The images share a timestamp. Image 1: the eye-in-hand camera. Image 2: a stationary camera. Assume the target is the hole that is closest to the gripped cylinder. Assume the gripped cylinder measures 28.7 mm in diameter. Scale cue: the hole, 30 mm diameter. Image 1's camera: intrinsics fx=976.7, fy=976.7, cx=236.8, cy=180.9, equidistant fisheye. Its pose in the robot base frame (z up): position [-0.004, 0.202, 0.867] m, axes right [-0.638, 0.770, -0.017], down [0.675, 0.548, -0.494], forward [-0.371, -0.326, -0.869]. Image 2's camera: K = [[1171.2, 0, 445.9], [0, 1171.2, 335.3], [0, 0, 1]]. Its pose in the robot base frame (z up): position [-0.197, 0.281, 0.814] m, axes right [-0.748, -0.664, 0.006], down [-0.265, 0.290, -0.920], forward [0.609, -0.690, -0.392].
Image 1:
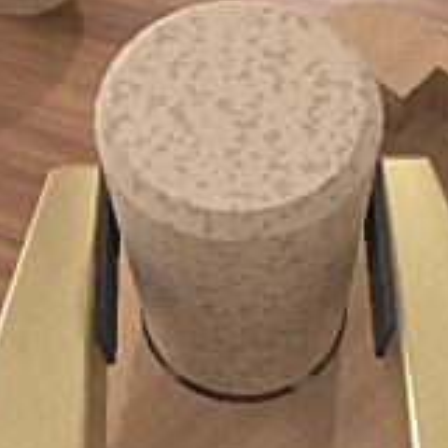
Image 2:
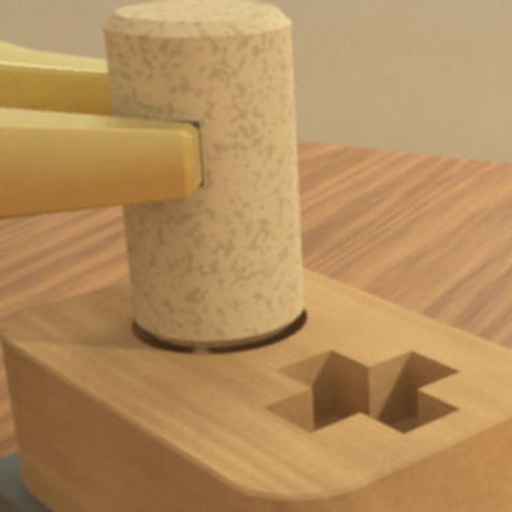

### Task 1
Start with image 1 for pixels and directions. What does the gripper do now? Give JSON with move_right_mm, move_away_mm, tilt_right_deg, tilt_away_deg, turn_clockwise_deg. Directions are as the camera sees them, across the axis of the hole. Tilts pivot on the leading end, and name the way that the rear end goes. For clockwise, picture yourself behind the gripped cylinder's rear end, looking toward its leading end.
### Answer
{"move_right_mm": 0.0, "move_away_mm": 0.0, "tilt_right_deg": 0, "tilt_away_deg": 0, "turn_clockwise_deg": 0}
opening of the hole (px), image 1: [244, 304]
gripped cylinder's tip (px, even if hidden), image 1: [244, 303]
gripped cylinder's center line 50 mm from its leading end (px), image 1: [238, 109]
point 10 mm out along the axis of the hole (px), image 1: [243, 275]
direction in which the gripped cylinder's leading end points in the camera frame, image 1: [0.02, 0.49, 0.87]
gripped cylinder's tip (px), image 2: [220, 318]
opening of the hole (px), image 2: [220, 319]
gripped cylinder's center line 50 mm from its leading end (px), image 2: [198, 22]
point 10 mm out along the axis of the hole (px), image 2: [216, 264]
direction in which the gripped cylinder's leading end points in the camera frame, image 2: [-0.01, 0.92, 0.39]
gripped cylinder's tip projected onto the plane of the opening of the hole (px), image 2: [220, 319]
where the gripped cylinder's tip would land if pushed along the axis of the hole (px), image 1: [244, 304]
